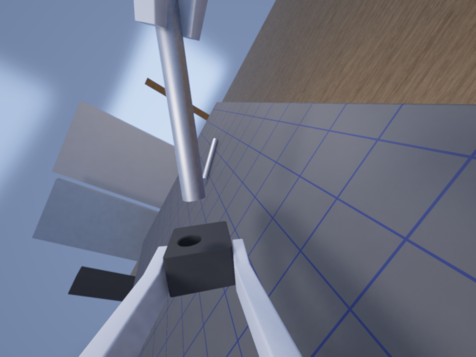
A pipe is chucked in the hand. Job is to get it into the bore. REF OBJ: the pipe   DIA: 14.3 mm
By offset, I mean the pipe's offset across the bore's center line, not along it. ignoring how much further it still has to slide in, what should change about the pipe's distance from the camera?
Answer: make it closer

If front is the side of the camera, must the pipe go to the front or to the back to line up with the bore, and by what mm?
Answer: To the front, 3 mm.

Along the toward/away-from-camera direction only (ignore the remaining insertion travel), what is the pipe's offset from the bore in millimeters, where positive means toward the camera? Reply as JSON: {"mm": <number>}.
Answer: {"mm": -3}

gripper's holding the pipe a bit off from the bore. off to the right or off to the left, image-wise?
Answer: to the right

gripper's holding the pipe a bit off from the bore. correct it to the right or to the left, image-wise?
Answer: to the left
